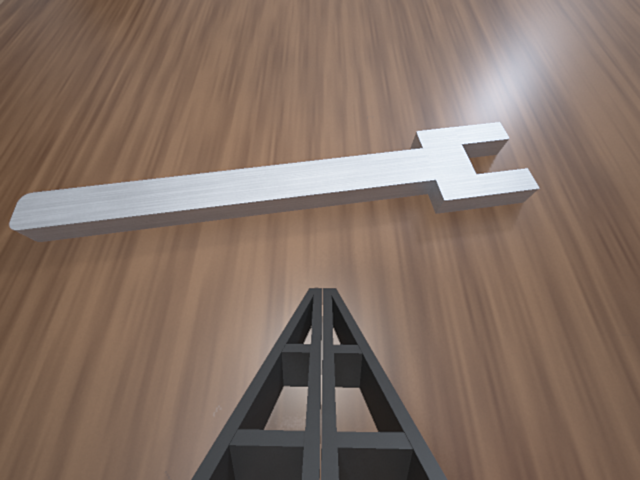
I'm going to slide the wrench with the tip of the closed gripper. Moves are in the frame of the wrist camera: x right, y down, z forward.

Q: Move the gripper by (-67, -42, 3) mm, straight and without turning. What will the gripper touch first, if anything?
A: Nothing
